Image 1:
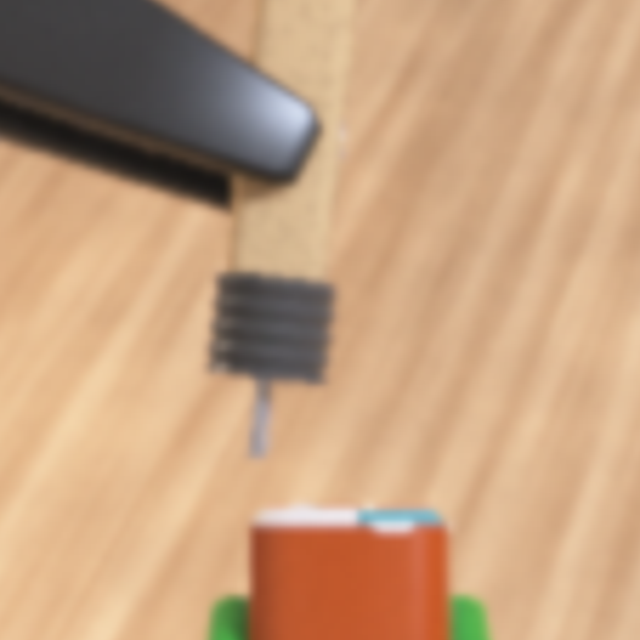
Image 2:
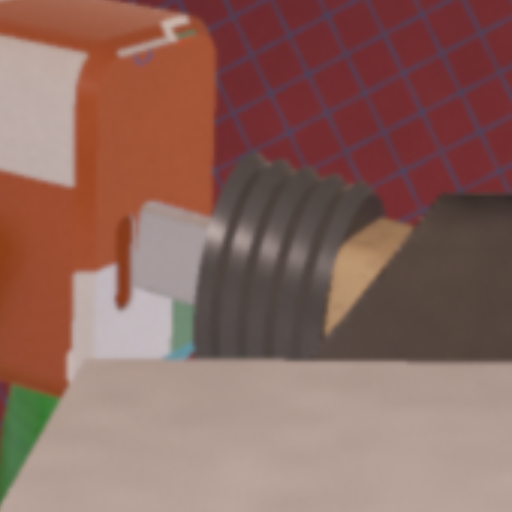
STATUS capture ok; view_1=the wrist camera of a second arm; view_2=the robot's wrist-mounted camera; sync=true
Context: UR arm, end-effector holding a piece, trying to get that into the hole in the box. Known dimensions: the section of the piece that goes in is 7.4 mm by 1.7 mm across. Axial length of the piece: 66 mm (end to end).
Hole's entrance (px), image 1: (305, 508)
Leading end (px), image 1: (257, 456)
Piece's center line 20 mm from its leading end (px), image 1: (279, 263)
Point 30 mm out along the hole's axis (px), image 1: (305, 211)
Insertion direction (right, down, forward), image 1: [0.00, 1.00, -0.05]
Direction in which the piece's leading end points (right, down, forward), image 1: [-0.11, 0.99, 0.03]
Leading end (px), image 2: (141, 244)
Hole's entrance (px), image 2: (125, 263)
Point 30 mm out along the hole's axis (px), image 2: (443, 345)
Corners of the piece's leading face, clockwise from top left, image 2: (140, 204), (151, 198), (143, 283), (132, 290)
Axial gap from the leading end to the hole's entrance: 5 mm
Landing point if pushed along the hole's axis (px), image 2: (88, 230)
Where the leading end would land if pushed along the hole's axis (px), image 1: (257, 507)
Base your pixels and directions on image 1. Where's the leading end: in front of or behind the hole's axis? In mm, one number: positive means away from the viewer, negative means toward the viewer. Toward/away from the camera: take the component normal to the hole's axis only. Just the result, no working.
+4
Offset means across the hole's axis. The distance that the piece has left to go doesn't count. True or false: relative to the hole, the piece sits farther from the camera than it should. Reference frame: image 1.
True
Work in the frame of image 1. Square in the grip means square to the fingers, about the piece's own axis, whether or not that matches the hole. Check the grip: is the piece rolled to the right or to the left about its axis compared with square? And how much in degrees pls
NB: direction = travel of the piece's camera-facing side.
Right, 0.7°
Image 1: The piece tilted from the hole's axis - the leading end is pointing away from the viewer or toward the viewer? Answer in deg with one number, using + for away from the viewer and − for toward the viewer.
+5.1
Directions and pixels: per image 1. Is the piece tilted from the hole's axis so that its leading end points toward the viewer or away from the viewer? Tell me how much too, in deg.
Away, 5.1°
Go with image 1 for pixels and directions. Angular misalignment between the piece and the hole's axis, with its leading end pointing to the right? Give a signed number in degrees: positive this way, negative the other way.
-6.4
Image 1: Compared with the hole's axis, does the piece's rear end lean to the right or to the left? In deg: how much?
Right, 6.4°
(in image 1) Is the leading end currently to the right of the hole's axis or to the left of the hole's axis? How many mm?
Left, 5 mm
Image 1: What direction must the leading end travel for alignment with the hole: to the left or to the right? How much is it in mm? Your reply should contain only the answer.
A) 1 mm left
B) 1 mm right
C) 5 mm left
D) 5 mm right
D
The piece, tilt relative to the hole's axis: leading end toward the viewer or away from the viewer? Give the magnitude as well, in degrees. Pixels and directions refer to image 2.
Toward, 8.0°
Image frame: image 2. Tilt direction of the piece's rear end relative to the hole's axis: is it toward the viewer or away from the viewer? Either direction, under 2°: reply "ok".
Away
